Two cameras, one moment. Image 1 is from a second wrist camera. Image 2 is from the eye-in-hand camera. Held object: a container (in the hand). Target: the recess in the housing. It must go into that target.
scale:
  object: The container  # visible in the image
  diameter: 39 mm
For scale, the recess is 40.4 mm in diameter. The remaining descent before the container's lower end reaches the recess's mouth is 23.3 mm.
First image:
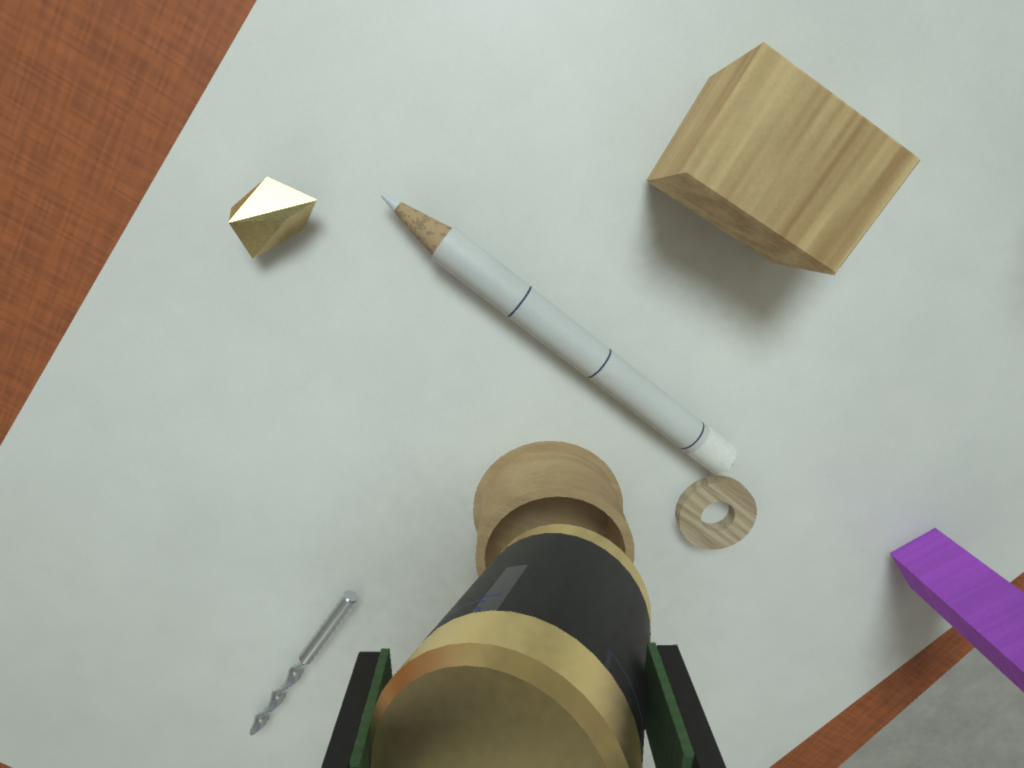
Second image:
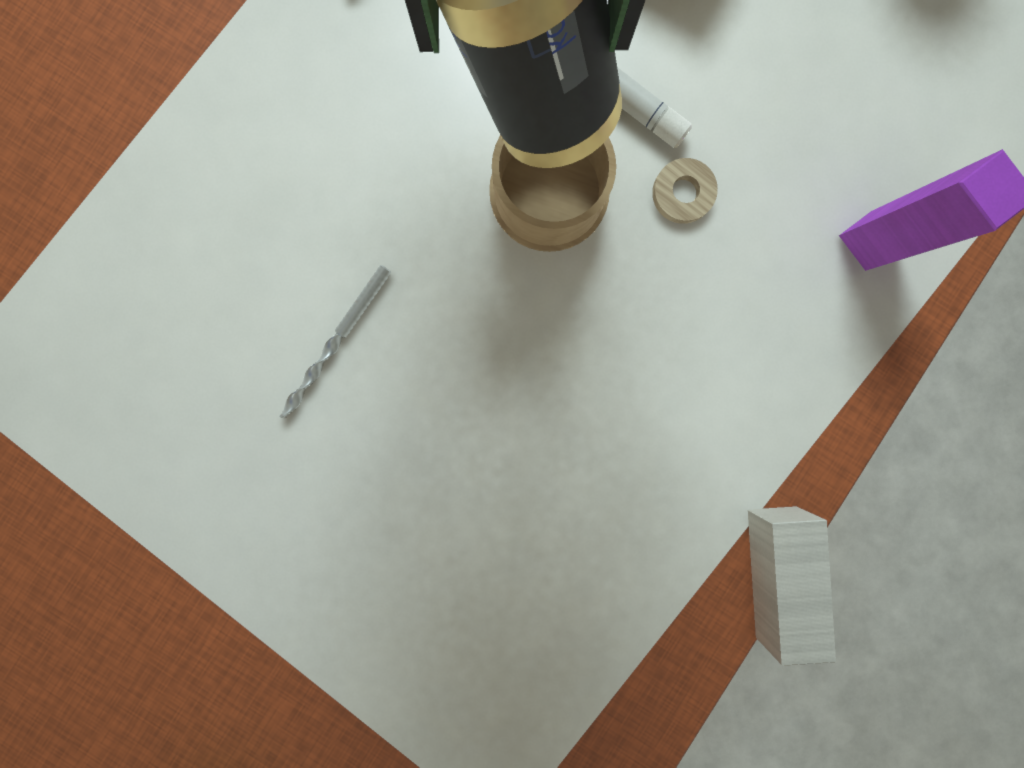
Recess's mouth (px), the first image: (555,558)
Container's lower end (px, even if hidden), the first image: (567,602)
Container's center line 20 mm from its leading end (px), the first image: (548,647)
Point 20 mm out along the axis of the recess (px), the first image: (563,610)
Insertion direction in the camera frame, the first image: [-0.03, -0.31, 0.95]
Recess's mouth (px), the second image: (554,166)
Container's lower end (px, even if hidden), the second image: (561,119)
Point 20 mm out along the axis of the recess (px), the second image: (558,141)
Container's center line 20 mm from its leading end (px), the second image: (545,67)
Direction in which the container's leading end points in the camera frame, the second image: [0.30, 0.27, 0.91]
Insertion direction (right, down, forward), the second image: [-0.01, 0.01, 1.00]
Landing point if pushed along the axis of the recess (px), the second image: (555,151)
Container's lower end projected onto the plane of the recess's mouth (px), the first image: (557,542)
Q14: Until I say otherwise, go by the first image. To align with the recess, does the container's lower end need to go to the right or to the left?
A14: Left
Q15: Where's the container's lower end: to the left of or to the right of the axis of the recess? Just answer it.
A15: Right
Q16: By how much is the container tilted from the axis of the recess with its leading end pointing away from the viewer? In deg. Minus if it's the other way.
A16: 19
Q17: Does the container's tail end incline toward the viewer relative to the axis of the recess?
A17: Yes
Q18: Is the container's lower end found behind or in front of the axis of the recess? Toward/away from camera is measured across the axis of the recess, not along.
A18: In front
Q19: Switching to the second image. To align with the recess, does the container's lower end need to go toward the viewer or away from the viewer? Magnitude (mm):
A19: 5 mm toward
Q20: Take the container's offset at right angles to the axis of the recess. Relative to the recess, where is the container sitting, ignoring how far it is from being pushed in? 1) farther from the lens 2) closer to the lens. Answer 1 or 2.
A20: 1
